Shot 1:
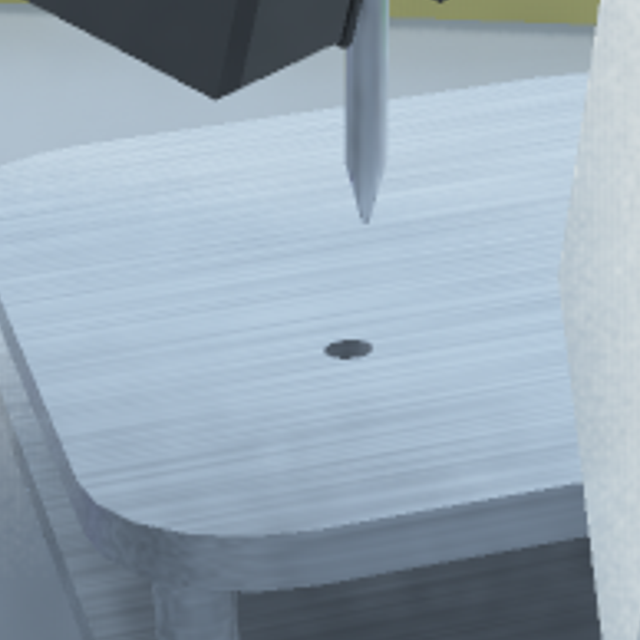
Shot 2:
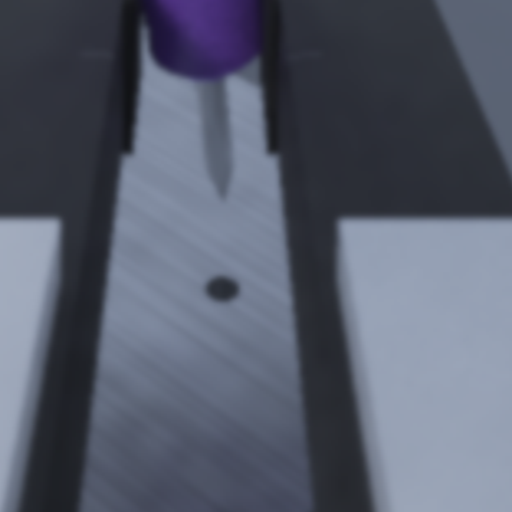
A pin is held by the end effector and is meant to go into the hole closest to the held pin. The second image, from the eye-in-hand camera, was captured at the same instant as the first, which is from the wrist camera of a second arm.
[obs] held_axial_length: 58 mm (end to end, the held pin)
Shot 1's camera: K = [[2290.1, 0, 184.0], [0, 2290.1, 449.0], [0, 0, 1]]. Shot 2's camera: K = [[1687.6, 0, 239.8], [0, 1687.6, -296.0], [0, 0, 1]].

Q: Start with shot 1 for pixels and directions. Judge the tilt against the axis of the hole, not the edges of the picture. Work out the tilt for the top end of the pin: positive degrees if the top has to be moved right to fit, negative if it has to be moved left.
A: -4°
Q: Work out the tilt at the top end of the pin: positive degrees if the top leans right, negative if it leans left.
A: +4°
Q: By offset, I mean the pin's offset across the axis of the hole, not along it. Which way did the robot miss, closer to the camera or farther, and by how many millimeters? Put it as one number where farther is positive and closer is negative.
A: -1.1 mm
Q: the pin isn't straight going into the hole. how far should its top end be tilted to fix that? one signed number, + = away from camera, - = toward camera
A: -4°
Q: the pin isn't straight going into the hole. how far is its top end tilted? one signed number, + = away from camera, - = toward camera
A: +4°
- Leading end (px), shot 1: [365, 223]
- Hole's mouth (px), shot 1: [348, 349]
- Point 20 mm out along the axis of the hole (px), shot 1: [331, 65]
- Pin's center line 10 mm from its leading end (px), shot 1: [366, 73]
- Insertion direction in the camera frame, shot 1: [0.09, 0.90, 0.42]
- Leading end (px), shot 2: [223, 200]
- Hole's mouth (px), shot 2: [222, 289]
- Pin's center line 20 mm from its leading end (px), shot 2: [205, 28]
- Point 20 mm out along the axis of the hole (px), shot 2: [225, 126]
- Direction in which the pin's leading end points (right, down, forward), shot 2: [0.08, 0.89, 0.44]
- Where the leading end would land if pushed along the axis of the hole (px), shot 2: [222, 273]
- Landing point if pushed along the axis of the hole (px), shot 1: [372, 354]
